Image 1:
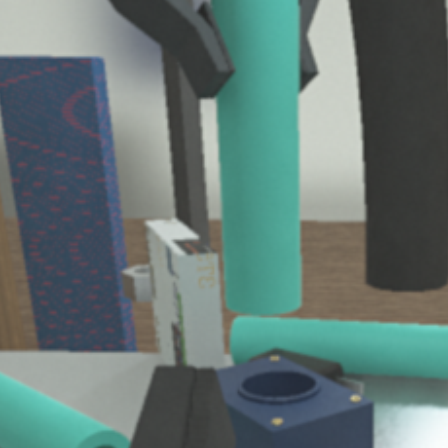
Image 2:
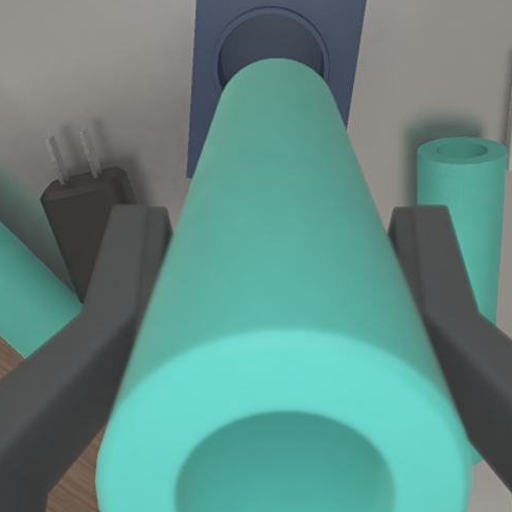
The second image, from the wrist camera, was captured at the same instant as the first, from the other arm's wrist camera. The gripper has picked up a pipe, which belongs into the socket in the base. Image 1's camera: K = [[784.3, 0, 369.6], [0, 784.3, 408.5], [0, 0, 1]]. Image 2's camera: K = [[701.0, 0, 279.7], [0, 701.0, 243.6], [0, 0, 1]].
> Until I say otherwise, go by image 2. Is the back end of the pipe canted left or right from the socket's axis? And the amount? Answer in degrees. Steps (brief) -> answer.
Tip at [276, 119]
50 mm back along its center line: [278, 179]
If it were straight, that would be at [276, 188]
The difference has a component of 2.0 px right
At about 5.21 px/mm, that's 2.0 / 5.21 = 0.4 mm
Its back end leans asin(0.4 / 50) = 0° that way
So: 0°

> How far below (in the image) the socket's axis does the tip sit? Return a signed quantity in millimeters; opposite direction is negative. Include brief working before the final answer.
Tip at [276, 119], socket at [270, 69]
Gap along the axis ≈ 34.3 mm
Pushed straight in, it lands at [277, 89]
Its miss has a component of 19.7 px down in the image
Scale that way ≈ 3.35 px/mm
Offset = 19.7 / 3.35 = 5.9 mm
So: +5.9

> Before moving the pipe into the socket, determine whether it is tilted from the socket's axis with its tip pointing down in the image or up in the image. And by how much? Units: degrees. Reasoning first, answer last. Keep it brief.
Tip at [276, 119]
50 mm back along its center line: [278, 179]
If it were straight, that would be at [276, 188]
The difference has a component of 9.0 px up in the image
At about 4.9 px/mm, that's 9.0 / 4.9 = 1.8 mm
Its back end leans asin(1.8 / 50) = 2° that way, so its tip points down in the image
So: 2° down
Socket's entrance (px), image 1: [279, 383]
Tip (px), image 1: [263, 303]
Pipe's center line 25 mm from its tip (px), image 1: [261, 243]
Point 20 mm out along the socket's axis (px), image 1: [277, 339]
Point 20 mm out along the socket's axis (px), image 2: [270, 84]
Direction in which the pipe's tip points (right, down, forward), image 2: [-0.01, -0.39, 0.92]
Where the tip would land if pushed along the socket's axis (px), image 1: [267, 381]
